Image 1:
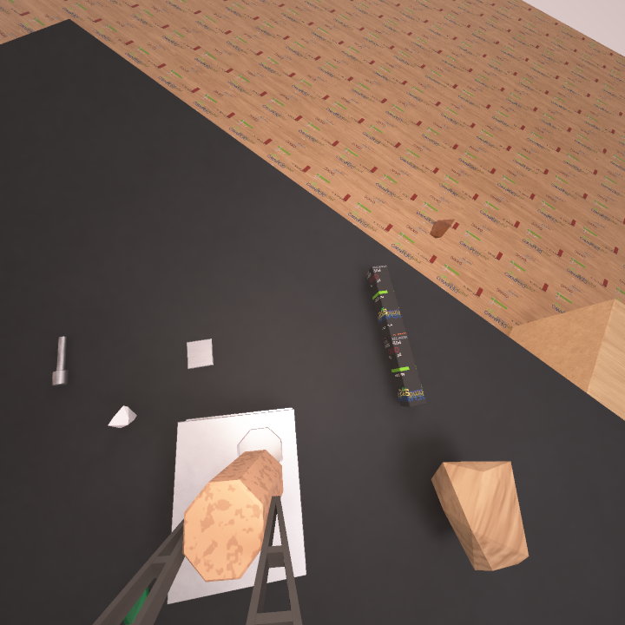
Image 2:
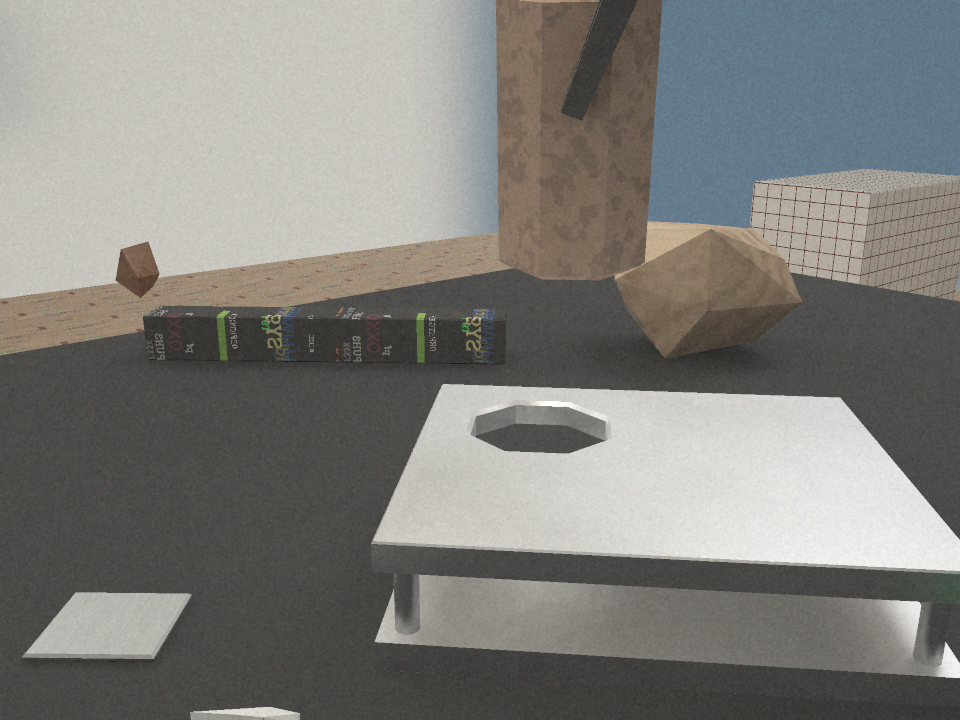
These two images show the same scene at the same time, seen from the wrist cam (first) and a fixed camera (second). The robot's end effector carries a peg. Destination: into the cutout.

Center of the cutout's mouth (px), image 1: [260, 452]
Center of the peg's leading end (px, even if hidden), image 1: [256, 479]
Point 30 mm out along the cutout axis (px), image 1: [257, 462]
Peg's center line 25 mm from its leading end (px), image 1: [245, 496]
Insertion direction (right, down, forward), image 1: [-0.12, 0.32, 0.94]
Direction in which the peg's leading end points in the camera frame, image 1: [0.05, 0.31, 0.95]
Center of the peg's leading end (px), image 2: [571, 255]
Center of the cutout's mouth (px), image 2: [539, 424]
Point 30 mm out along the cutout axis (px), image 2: [542, 308]
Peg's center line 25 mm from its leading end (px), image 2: [574, 149]
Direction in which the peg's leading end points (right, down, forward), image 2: [0.02, 0.89, 0.46]
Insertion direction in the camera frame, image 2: [0.00, 0.95, 0.30]
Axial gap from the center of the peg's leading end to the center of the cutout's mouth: 43.1 mm
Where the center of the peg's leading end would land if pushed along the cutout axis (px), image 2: [565, 426]
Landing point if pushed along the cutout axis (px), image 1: [260, 461]

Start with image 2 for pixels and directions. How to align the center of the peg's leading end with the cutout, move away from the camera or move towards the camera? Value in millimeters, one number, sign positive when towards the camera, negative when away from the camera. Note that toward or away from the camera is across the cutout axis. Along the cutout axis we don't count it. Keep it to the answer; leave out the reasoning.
-0.3

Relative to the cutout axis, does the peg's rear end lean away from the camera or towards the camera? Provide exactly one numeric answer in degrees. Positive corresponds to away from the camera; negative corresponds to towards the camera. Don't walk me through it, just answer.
-10

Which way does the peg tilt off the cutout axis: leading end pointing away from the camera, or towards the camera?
Away

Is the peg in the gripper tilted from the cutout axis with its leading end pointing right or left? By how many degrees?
0 degrees
